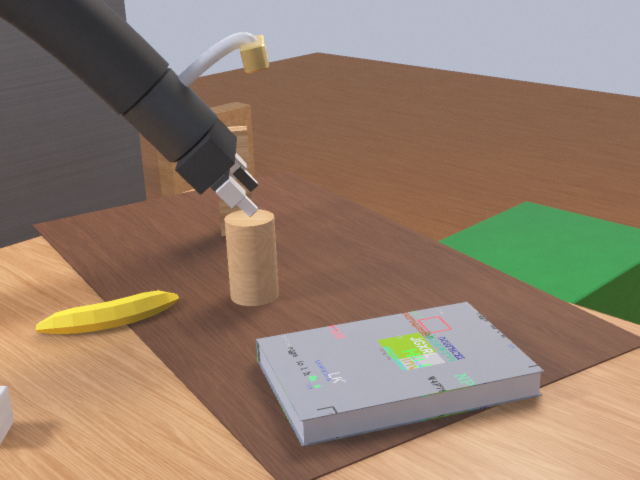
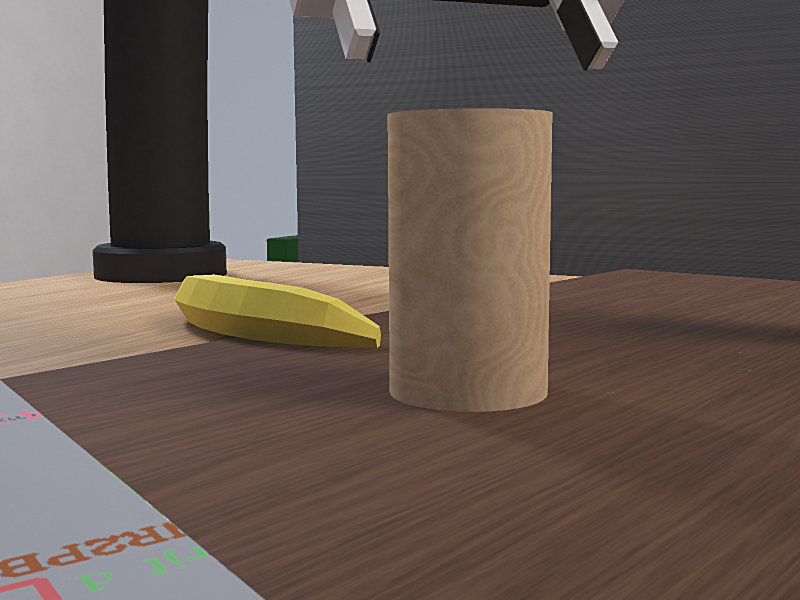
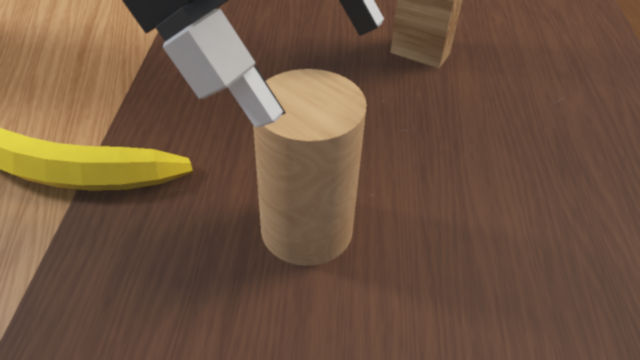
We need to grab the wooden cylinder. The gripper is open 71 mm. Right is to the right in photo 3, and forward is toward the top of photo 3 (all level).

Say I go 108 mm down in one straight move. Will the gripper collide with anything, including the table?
Yes.
